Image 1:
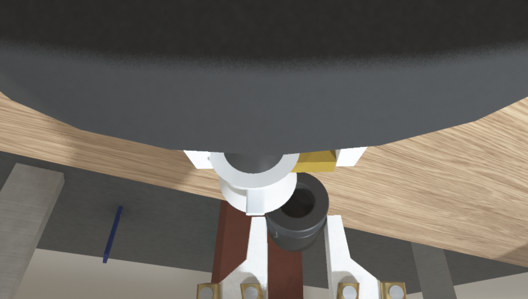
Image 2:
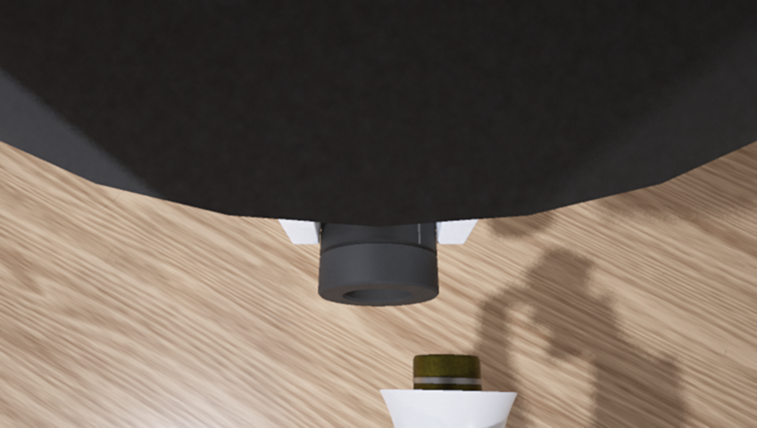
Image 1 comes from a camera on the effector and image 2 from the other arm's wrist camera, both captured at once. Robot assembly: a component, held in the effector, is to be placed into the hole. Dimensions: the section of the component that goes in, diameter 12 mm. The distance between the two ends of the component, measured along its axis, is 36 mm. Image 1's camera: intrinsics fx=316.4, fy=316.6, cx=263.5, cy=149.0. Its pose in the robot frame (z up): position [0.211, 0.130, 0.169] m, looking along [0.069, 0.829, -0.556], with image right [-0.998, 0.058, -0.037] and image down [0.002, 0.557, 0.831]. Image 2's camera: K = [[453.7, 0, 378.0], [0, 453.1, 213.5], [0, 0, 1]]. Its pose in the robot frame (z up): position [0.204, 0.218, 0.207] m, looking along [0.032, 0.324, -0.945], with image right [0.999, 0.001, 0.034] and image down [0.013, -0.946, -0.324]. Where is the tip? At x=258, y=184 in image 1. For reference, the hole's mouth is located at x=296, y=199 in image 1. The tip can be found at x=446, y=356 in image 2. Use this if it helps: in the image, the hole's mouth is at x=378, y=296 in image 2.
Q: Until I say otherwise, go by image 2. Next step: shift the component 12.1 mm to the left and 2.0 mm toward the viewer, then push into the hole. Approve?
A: Yes. It's already straight, so go ahead.
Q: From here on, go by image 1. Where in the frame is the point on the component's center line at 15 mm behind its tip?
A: x=256, y=161
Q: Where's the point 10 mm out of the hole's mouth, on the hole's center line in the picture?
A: x=297, y=187
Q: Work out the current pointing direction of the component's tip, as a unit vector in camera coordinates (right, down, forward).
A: [0.04, 0.52, 0.85]
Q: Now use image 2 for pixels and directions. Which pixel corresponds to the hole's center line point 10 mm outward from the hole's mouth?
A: x=378, y=352
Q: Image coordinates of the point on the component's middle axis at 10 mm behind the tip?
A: x=448, y=416
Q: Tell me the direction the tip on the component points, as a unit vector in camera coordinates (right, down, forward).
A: [0.02, -0.93, 0.36]
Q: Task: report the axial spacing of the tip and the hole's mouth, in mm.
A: 10.7 mm
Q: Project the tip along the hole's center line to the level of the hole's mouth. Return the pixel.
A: x=443, y=297
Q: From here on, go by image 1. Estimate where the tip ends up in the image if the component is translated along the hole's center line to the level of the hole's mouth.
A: x=261, y=197
